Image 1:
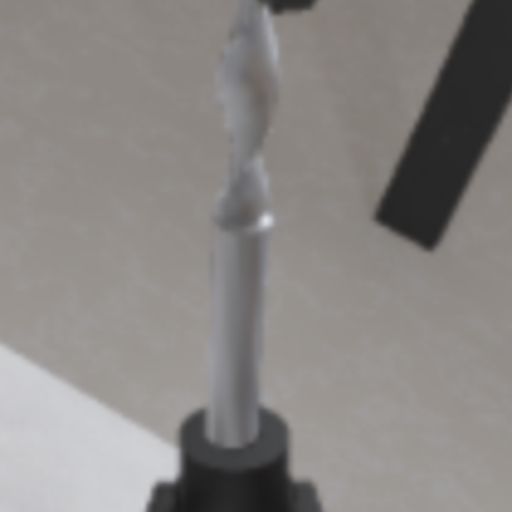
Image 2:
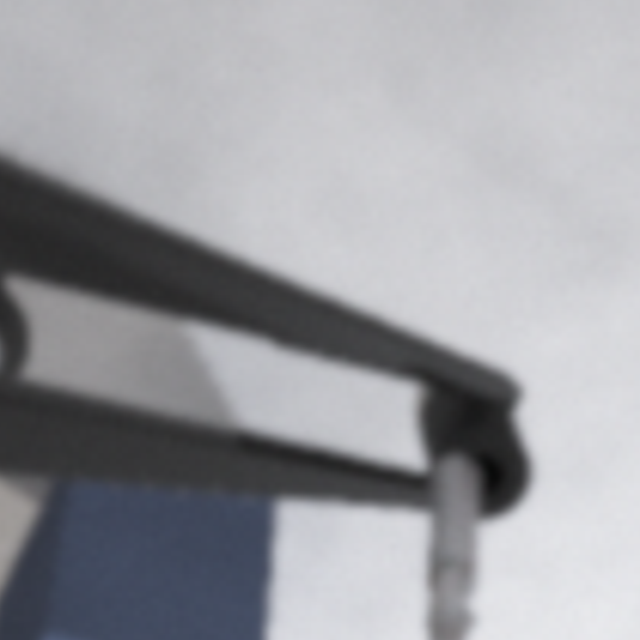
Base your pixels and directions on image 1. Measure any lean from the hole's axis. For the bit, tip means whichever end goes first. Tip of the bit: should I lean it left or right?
Right.
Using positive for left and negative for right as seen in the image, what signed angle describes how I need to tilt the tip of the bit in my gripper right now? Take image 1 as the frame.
-2°
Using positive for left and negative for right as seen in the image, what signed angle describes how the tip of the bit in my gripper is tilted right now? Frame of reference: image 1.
2°
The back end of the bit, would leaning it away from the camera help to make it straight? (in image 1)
Yes
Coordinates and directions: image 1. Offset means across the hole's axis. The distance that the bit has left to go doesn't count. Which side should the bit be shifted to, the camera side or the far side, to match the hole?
The far side, 4.4 mm.
